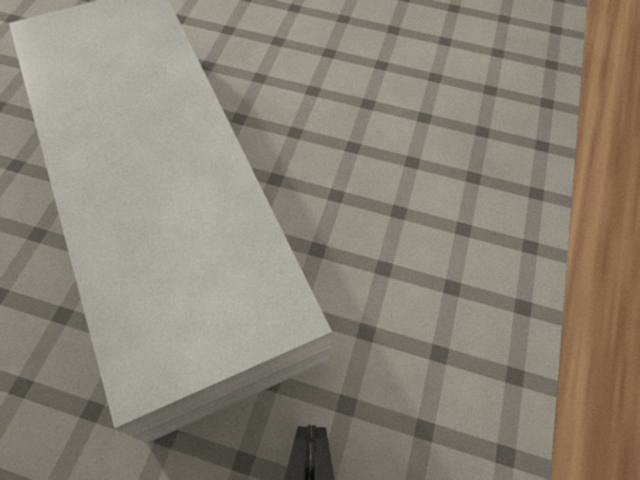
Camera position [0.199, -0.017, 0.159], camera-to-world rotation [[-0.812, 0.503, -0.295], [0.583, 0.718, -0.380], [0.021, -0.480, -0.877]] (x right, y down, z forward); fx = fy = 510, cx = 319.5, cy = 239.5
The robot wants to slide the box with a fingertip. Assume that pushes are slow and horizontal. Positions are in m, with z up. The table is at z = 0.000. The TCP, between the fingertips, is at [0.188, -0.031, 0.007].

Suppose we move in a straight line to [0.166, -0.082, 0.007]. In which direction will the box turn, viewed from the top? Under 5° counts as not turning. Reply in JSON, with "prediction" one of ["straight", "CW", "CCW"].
{"prediction": "CCW"}

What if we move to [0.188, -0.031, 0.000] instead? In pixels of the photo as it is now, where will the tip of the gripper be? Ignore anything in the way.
[310, 448]
